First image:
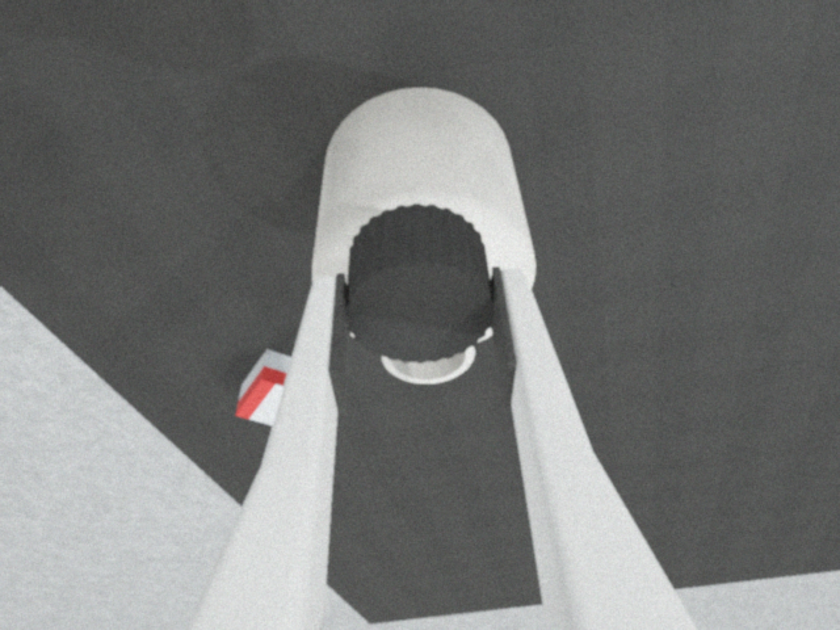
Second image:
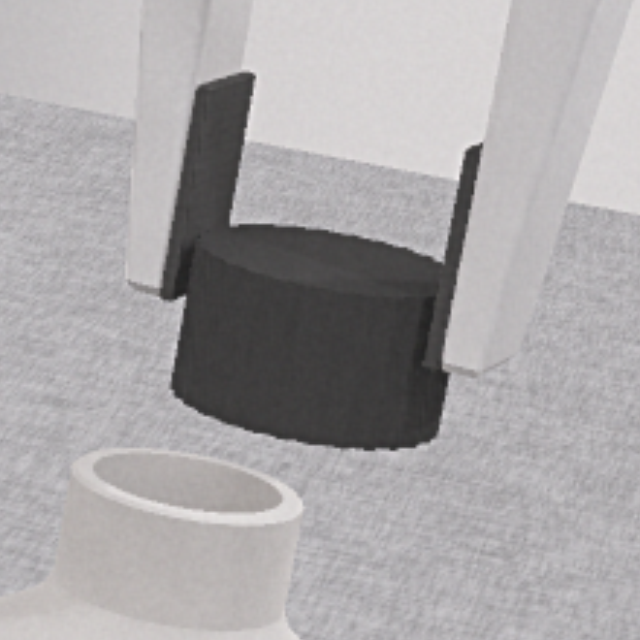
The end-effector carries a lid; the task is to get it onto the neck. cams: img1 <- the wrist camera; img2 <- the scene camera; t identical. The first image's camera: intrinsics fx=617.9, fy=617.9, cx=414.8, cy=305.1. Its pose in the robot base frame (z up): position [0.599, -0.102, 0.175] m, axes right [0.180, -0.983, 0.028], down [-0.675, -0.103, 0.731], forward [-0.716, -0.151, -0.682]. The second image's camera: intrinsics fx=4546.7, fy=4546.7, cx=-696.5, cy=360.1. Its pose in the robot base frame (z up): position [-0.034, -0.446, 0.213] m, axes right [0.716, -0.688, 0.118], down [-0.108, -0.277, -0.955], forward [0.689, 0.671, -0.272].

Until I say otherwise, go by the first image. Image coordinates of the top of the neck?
(428,357)
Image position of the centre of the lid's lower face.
(417,258)
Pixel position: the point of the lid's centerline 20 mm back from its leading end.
(419,313)
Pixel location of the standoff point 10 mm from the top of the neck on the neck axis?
(429,382)
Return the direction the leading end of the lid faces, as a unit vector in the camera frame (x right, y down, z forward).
[-0.03, -0.73, 0.68]
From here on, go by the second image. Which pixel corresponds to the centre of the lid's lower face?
(303,408)
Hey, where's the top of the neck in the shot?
(187,482)
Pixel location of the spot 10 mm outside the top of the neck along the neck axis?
(201,408)
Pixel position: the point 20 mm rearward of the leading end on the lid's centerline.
(330,267)
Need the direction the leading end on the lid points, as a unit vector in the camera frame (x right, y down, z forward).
[-0.12, 0.95, 0.27]
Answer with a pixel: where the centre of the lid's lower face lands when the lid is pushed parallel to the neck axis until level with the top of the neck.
(301,418)
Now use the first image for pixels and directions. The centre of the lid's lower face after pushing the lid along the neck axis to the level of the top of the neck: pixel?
(417,254)
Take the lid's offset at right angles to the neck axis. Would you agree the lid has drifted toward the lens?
Yes
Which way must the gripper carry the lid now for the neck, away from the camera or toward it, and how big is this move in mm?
Away from the camera, 44.2 mm.
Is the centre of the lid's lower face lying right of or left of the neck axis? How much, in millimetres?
Left, 1.6 mm
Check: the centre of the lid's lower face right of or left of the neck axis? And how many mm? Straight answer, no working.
Left, 1.6 mm
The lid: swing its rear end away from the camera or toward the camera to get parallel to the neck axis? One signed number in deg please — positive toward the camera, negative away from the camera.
0
